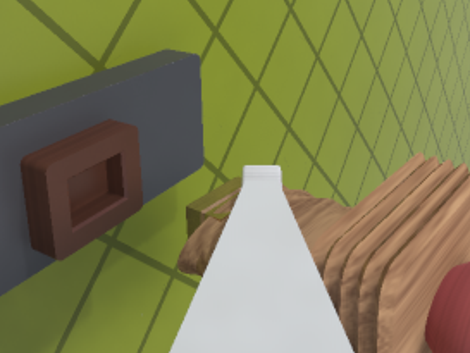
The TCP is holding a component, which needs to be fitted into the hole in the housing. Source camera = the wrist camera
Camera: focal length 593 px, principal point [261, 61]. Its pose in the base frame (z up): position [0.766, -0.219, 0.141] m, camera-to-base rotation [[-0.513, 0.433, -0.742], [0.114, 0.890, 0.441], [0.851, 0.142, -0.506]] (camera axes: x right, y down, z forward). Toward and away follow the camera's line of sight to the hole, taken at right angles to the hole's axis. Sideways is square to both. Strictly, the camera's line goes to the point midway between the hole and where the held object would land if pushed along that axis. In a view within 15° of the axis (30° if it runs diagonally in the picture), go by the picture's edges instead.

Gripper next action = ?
Swing the component's back end 5° farther from the camera, pivoting on its leading end. Move the component 3.3 mm down in the image and 9.0 mm farther from the camera. Then guide it straight in.
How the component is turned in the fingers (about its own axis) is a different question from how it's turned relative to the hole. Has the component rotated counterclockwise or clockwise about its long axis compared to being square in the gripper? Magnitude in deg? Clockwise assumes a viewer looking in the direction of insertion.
0°
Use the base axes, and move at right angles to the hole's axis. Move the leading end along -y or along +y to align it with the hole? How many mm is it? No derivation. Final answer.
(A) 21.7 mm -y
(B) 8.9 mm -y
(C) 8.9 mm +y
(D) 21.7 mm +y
C
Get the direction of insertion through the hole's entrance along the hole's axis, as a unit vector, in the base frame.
[0.00, 0.00, -1.00]
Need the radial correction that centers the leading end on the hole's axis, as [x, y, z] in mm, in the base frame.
[-3.4, 8.9, 0.0]
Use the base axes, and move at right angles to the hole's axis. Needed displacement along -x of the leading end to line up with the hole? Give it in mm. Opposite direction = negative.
3.4
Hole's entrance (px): [99, 189]
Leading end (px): [212, 214]
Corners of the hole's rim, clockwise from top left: [69, 180], [122, 153], [126, 197], [74, 229]
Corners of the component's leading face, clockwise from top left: [185, 205], [234, 177], [236, 222], [188, 254]
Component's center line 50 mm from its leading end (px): [418, 293]
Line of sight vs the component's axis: 54°
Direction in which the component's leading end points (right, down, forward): [-0.80, -0.14, 0.58]
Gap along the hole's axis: 43.0 mm
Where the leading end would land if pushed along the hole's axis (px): [82, 170]
